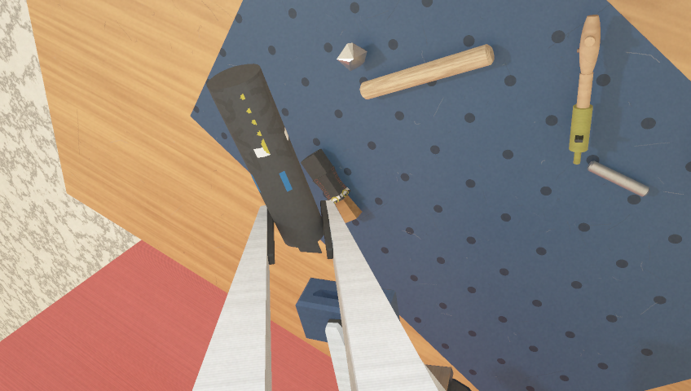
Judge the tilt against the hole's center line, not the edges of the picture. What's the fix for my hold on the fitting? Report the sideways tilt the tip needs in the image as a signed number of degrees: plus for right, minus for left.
-7°
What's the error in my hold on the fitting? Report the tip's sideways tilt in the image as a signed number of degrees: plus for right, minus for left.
7°
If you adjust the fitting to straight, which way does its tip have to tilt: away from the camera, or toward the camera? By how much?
Toward the camera, 2 degrees
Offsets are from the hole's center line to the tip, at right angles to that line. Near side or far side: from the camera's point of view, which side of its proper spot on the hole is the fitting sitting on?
Far side
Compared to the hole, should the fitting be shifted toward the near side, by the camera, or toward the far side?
Toward the near side, 15.3 mm.
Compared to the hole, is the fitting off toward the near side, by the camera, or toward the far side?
Toward the far side, 15.3 mm.
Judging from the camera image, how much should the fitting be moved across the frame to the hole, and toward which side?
1.1 mm toward the right
